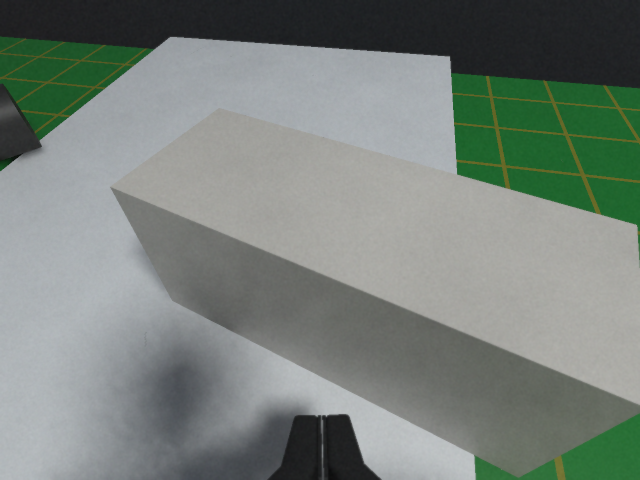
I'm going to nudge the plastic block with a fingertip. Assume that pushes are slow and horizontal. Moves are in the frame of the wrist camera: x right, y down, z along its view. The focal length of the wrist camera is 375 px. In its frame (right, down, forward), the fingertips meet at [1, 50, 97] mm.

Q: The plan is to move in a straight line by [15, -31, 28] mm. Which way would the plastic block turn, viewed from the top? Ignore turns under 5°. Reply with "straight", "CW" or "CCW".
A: CCW
